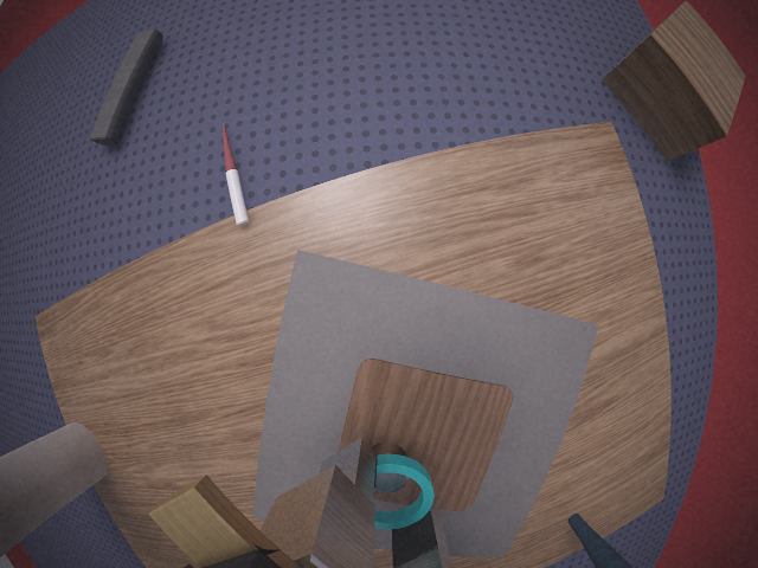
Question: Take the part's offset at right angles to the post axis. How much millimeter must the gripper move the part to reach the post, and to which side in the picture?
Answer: 0.9 mm to the left

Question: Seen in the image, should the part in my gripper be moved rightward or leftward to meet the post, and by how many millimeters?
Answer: Leftward, 0.9 mm
